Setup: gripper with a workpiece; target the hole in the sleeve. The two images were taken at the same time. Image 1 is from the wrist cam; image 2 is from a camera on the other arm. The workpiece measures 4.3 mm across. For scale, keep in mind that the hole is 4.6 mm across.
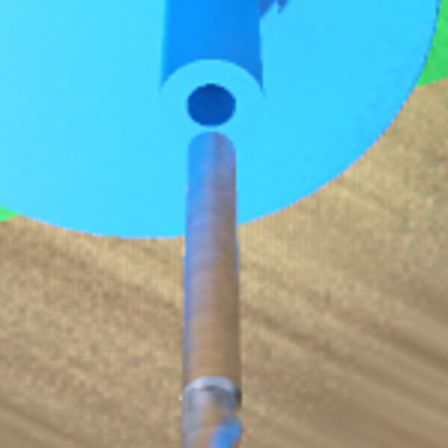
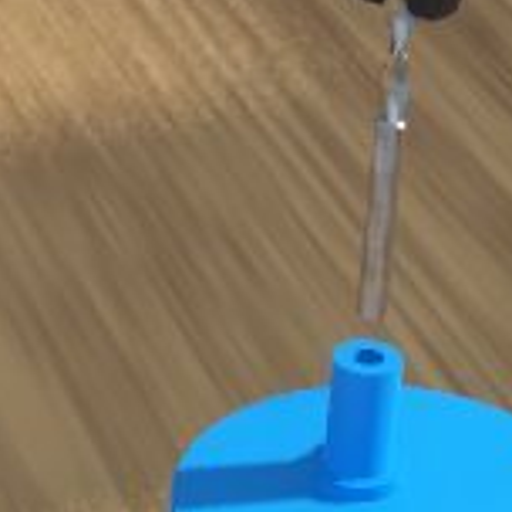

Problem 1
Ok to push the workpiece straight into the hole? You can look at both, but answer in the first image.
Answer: Yes. It's lined up and straight, so push it straight in.
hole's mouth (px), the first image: (211, 105)
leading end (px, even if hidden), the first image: (211, 149)
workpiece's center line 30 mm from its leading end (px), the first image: (212, 420)
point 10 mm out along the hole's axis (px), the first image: (211, 174)
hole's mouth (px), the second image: (367, 357)
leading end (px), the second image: (371, 315)
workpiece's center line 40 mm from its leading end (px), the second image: (398, 35)
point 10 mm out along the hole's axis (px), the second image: (374, 292)
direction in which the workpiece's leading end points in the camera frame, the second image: [-0.12, 0.90, 0.42]
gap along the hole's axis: 6.6 mm
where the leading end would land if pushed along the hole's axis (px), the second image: (367, 357)
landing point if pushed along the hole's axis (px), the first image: (211, 104)
